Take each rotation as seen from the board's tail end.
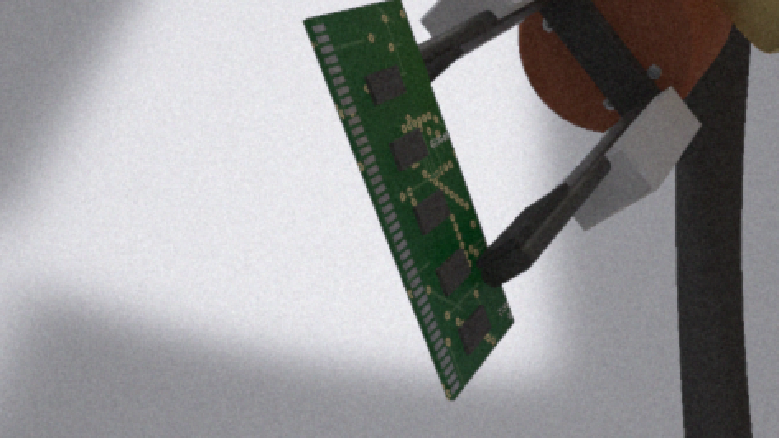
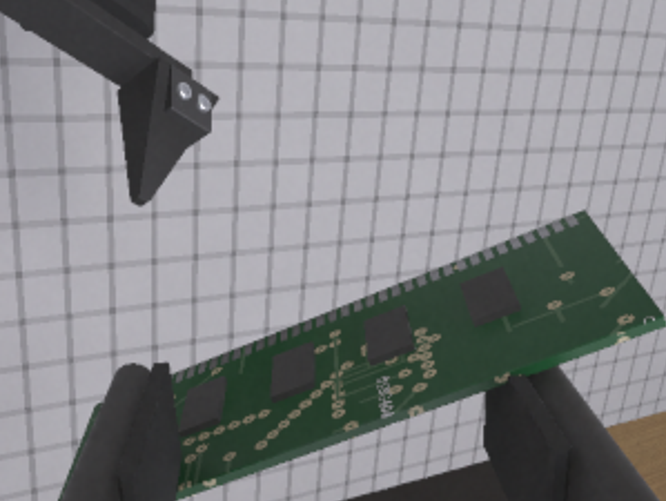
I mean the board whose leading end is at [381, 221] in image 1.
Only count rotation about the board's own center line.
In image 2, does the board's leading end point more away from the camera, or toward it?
away
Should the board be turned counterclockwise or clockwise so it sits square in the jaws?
clockwise
